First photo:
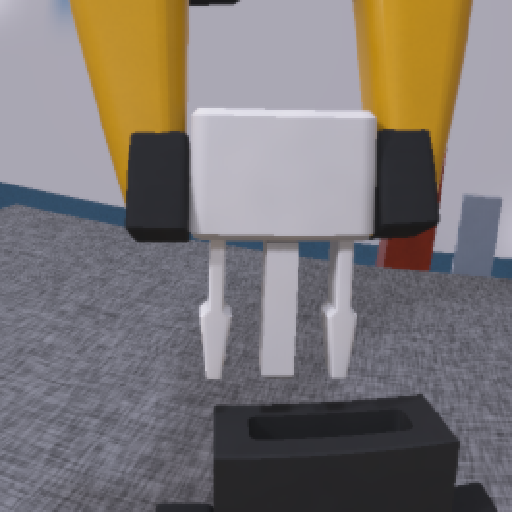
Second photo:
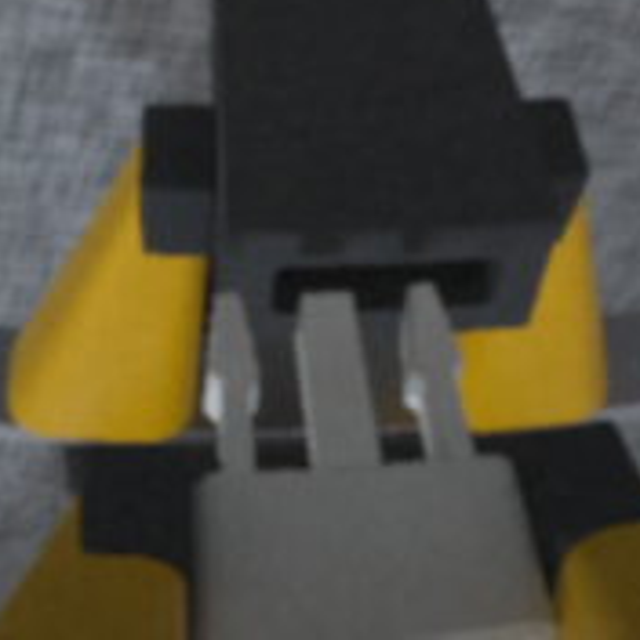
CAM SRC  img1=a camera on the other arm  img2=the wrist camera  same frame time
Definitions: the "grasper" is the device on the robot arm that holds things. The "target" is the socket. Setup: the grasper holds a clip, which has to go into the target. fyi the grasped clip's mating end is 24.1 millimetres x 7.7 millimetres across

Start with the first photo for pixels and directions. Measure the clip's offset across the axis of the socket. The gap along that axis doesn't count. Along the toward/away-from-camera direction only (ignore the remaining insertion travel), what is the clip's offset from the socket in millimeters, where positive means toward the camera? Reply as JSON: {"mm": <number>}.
{"mm": -4.2}
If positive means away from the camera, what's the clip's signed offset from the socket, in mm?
+4.2 mm
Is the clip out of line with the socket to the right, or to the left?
left
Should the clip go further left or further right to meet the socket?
right
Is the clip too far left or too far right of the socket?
left
